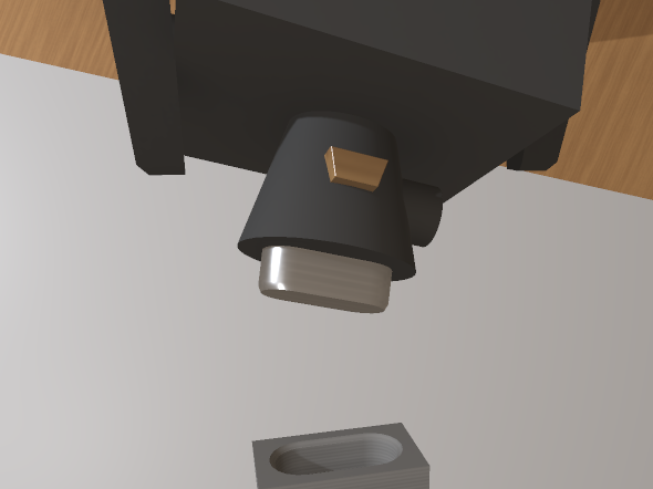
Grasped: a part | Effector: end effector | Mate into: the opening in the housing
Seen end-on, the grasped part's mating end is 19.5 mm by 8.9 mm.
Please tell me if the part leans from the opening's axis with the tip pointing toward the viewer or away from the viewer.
toward
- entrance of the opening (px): (336, 452)
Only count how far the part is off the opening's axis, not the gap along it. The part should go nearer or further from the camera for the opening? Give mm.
Nearer, 1.8 mm.
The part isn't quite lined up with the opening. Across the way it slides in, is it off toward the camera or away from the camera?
away
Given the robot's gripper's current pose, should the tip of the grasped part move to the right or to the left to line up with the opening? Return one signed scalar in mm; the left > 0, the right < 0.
-0.9
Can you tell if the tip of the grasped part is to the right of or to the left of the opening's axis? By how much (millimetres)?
left, 0.9 mm
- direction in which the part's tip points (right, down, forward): [-0.11, 0.99, -0.03]
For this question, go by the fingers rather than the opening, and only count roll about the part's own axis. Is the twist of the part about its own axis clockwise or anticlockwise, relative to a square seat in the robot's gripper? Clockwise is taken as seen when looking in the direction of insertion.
anticlockwise
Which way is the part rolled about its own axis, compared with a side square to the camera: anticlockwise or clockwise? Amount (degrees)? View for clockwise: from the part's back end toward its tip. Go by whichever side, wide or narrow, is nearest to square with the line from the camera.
anticlockwise, 14°
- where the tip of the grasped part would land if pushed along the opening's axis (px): (331, 447)
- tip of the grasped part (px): (323, 302)
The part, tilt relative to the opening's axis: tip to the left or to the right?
left
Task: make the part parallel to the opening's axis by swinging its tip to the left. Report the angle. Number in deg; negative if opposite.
-9
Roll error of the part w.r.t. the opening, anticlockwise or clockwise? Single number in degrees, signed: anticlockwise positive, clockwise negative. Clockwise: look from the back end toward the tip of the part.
+4
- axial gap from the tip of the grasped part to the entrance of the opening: 24.3 mm
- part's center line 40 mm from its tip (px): (354, 36)
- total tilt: 27°
